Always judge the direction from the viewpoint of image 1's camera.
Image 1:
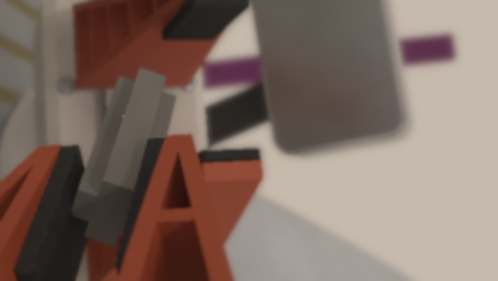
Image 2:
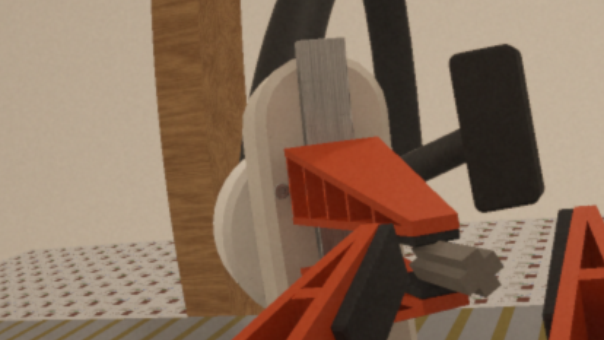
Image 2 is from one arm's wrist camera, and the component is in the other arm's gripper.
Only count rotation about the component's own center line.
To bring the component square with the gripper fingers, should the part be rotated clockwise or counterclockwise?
Counterclockwise

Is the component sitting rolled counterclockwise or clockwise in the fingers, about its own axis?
Clockwise
